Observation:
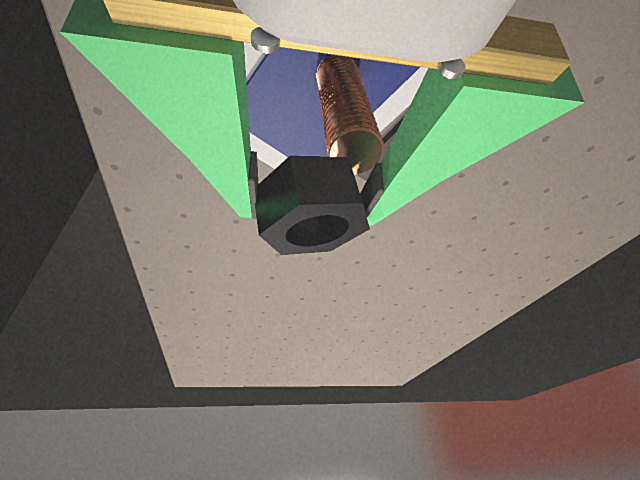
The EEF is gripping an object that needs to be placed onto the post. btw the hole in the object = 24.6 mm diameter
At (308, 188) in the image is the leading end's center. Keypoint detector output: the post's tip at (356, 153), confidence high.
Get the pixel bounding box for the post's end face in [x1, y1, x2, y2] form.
[330, 130, 382, 174]
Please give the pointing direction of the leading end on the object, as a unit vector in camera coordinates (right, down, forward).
[-0.19, -0.89, 0.42]
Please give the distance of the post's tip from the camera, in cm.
13.6 cm
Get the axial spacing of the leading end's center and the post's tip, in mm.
12.1 mm
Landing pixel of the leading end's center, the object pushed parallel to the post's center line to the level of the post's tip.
(306, 169)
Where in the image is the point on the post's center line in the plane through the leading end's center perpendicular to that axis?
(360, 172)
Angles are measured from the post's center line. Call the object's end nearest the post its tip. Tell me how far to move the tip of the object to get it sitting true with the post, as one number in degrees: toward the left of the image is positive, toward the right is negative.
-5°
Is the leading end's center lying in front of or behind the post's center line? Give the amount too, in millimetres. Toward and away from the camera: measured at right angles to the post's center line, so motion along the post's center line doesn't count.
behind, 3.6 mm
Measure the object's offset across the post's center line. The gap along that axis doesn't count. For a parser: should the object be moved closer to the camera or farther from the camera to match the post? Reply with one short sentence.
It should be moved closer to the camera.
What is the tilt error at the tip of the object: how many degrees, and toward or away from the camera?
15° toward the camera
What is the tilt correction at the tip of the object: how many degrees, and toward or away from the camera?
15° away from the camera
